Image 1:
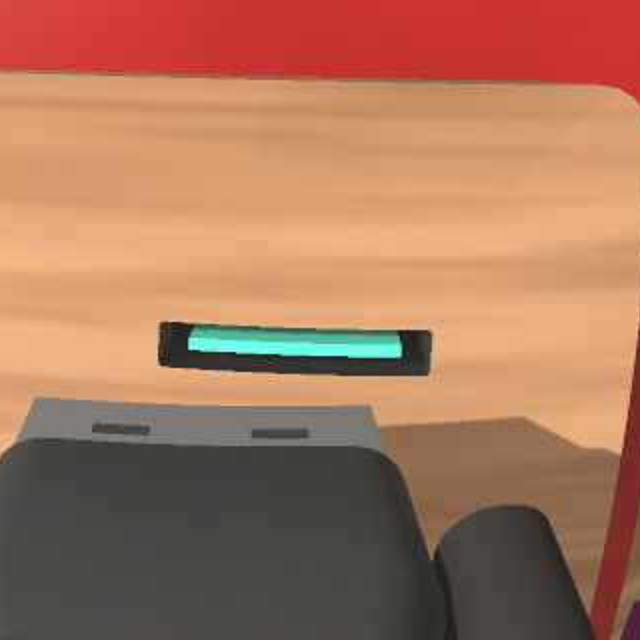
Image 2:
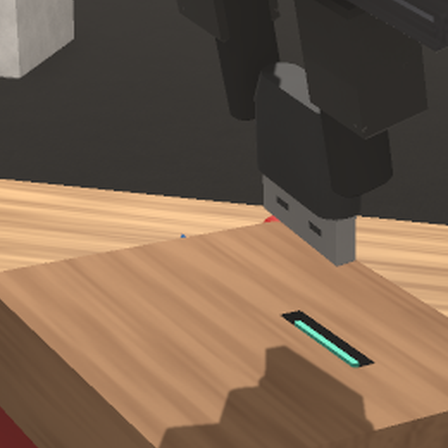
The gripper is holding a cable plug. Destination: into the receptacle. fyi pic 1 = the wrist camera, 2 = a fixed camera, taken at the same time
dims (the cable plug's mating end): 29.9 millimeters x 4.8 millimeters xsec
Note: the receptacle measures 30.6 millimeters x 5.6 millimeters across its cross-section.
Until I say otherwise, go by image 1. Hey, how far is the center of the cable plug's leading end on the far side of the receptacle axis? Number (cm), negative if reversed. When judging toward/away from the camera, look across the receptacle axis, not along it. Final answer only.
0.16

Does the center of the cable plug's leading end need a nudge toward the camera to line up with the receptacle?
yes

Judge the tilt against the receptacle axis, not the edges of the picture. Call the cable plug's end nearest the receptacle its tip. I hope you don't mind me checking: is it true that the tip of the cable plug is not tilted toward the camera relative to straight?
No

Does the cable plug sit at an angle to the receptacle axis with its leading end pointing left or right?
left

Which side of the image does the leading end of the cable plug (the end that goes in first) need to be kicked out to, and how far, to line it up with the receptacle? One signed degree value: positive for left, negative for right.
-6.4°

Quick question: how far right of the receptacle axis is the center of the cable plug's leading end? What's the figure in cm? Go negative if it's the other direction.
-0.75

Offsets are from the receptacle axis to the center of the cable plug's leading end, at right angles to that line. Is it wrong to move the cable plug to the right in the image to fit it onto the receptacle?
No
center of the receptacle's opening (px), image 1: (294, 351)
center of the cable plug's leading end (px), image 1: (201, 426)
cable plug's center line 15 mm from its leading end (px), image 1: (195, 525)
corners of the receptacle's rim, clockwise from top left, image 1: (158, 320), (433, 330), (429, 376), (158, 366)
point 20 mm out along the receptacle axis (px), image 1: (289, 421)
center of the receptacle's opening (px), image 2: (326, 338)
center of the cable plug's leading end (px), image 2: (308, 234)
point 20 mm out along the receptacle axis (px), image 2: (330, 251)
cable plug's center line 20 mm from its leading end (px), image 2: (307, 147)
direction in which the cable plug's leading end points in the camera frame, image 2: [0.02, 0.78, 0.62]
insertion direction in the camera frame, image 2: [-0.03, 0.86, 0.50]
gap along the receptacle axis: 2.11 cm
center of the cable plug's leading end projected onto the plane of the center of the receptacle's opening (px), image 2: (305, 325)
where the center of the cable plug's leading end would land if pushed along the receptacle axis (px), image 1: (225, 352)

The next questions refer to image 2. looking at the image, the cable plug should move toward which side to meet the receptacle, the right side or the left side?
the right side

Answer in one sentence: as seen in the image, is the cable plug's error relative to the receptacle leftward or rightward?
Its error is leftward.
